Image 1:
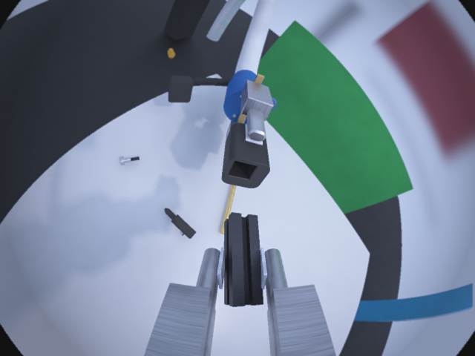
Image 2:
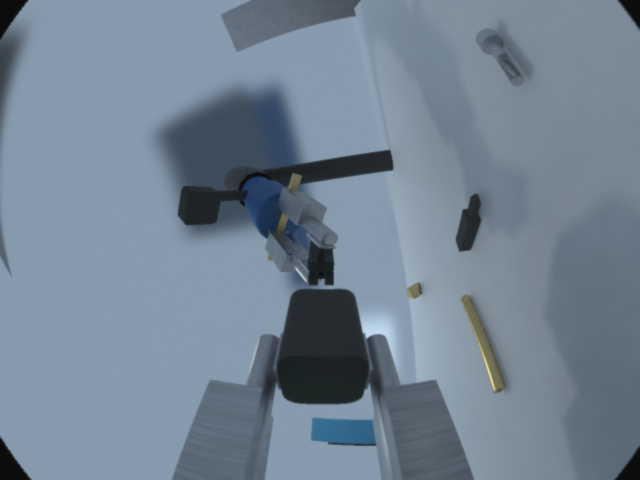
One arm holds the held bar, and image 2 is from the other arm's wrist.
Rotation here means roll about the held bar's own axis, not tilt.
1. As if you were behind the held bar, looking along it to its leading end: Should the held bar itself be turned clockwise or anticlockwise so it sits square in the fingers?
anticlockwise

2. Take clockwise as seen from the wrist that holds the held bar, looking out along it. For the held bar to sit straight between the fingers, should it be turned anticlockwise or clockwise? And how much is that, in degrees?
anticlockwise, 20°
